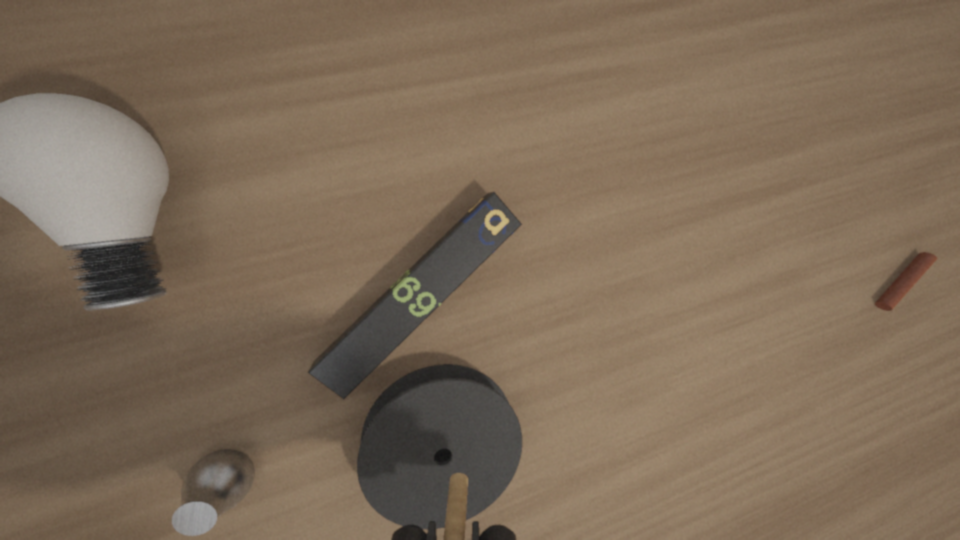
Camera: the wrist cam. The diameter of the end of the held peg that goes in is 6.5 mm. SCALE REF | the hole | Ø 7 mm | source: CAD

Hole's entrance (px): (443, 456)
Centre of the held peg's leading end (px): (459, 479)
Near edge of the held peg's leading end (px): (457, 473)
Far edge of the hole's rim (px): (444, 464)
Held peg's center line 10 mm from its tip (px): (456, 507)
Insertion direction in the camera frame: [-0.25, -0.17, 0.95]
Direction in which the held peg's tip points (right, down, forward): [0.00, -0.36, 0.93]
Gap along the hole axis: 8.0 mm
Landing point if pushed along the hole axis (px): (455, 464)

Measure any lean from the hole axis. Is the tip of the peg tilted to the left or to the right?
The tip is tilted to the right.

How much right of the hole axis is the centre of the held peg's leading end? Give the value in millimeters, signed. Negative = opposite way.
4.0

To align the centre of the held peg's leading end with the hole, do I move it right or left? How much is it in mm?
4.0 mm left

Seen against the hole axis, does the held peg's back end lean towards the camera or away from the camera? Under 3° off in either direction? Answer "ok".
Away

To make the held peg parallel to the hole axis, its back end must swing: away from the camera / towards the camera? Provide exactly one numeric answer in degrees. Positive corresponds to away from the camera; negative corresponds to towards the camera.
-9

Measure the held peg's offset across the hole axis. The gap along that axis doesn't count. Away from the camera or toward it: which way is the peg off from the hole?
away

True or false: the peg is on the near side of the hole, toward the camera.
False
